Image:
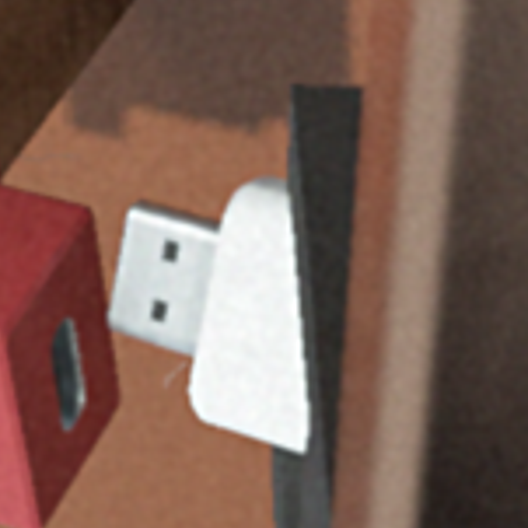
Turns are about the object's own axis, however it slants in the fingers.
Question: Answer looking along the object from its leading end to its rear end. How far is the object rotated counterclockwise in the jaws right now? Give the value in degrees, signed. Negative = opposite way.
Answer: 21

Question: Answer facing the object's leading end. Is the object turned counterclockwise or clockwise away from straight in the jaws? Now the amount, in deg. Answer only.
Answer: 21° counterclockwise

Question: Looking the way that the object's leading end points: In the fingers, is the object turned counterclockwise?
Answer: No

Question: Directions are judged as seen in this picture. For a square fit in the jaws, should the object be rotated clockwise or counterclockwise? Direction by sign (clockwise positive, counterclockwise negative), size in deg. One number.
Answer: -21
